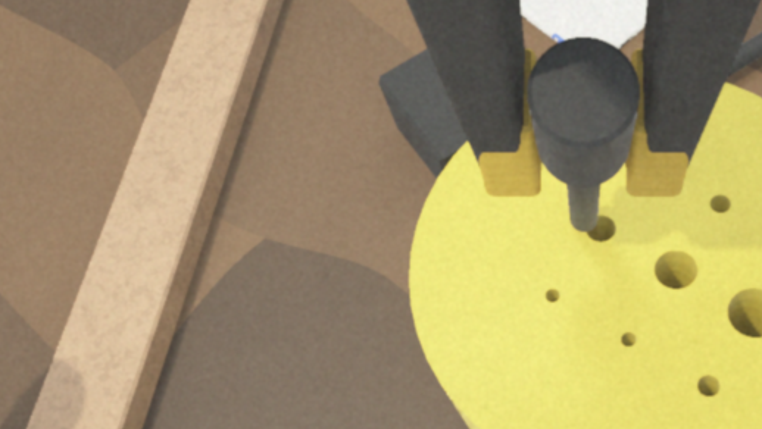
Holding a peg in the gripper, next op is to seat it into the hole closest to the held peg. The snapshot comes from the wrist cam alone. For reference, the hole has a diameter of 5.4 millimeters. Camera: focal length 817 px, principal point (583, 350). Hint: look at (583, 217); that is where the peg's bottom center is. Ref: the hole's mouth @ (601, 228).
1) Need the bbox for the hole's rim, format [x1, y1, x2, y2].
[585, 215, 616, 242]
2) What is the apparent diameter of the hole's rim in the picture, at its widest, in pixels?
31
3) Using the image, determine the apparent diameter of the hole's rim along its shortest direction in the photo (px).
27
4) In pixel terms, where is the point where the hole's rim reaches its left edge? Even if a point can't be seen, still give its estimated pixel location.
(585, 229)
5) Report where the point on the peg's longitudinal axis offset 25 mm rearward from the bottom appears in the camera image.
(583, 185)
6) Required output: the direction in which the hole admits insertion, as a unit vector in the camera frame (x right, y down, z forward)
[0.05, 0.36, 0.93]
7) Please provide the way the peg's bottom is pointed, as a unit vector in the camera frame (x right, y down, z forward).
[0.00, 0.03, 1.00]
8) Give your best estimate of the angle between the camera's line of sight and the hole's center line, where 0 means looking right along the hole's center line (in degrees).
29.7
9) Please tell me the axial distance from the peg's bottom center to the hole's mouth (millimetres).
1.0
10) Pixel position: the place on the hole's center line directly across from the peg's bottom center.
(600, 225)
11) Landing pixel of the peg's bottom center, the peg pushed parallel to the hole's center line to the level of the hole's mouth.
(583, 220)
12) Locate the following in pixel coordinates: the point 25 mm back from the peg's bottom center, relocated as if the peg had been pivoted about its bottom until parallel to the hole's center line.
(575, 130)
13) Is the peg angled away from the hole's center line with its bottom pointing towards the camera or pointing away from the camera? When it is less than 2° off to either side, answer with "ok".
away
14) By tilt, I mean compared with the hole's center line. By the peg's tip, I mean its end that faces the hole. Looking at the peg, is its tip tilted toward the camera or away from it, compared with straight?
away
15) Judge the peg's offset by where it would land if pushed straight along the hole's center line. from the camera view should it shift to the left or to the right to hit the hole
to the right
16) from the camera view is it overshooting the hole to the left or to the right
to the left
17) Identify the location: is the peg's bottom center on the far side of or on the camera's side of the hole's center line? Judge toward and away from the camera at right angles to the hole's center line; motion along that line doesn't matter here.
far side
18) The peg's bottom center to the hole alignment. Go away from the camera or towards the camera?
towards
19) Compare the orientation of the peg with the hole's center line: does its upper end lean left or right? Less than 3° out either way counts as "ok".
ok
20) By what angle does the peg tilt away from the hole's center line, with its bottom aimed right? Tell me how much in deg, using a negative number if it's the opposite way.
-1.4
